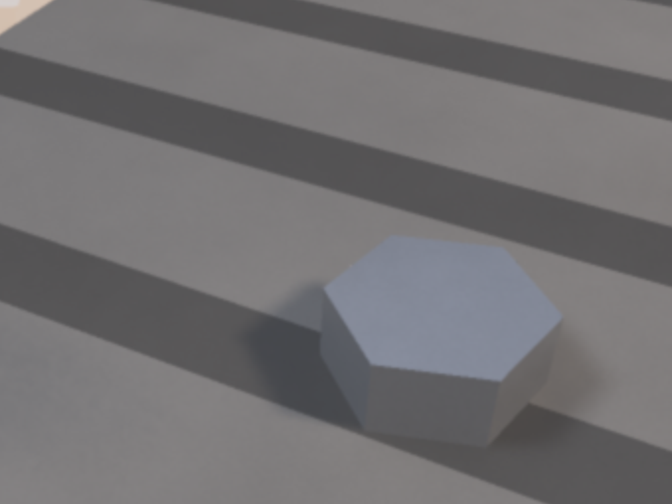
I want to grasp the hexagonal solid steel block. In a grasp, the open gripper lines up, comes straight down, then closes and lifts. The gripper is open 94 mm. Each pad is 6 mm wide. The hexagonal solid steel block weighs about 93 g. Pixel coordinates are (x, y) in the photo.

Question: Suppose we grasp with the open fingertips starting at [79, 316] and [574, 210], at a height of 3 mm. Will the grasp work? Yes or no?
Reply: No
